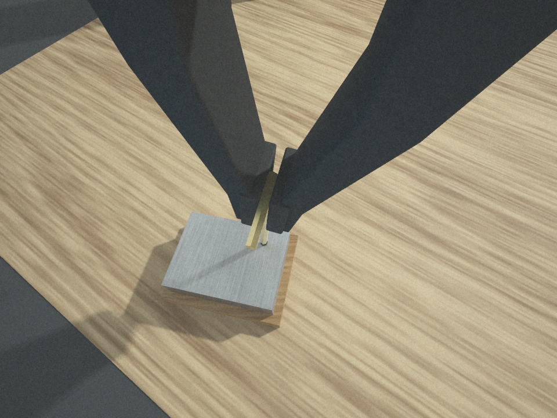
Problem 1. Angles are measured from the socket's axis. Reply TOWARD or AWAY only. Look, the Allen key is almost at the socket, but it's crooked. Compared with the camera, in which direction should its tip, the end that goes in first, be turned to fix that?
TOWARD
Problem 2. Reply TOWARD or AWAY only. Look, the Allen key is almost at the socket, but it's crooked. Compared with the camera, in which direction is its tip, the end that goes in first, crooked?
AWAY
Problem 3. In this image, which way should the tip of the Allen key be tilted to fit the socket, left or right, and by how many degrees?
Right, 5 degrees
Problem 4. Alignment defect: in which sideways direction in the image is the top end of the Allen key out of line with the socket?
Right
